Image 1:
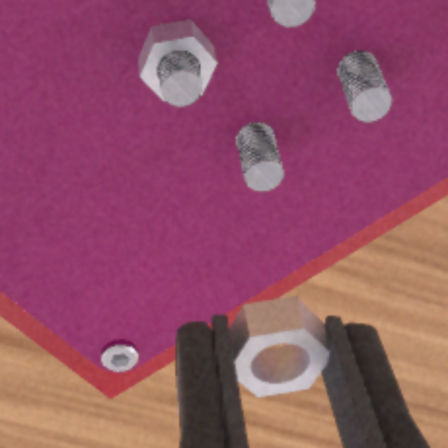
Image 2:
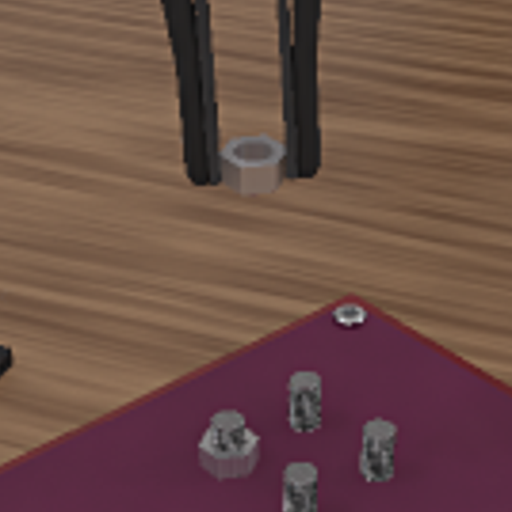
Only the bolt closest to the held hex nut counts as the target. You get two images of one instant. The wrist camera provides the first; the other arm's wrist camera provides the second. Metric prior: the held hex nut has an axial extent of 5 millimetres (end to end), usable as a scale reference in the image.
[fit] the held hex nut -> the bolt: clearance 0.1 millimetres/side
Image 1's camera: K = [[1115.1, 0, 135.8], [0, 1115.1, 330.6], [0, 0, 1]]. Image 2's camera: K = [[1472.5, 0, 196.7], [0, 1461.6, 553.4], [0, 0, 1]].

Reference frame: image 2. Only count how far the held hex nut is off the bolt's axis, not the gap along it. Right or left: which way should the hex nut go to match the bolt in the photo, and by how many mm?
Left, 5.5 mm
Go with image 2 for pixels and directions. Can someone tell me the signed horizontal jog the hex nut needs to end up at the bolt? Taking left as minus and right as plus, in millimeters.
-5.5 mm
